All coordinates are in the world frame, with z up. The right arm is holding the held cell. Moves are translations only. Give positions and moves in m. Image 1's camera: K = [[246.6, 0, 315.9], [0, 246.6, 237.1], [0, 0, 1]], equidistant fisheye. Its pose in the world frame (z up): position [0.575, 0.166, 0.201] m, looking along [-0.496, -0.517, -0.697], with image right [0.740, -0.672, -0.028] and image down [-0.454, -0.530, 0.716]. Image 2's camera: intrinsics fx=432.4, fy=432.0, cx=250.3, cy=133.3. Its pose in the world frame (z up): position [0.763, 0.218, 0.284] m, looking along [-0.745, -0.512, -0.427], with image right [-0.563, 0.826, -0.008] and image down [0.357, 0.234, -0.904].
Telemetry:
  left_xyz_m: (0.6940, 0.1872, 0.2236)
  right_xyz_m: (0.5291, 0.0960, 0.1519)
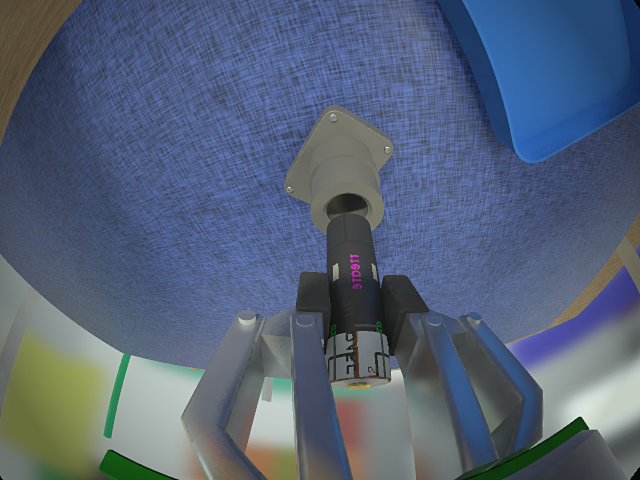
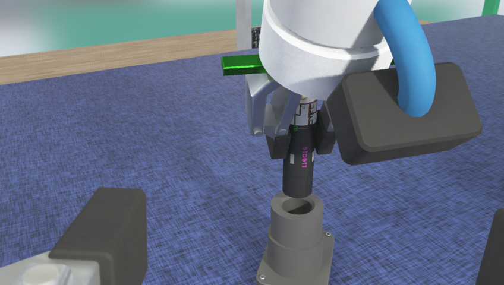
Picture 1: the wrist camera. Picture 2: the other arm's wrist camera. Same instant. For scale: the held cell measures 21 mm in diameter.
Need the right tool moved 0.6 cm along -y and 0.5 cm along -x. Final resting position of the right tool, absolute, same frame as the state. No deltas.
(0.5241, 0.0900, 0.1519)
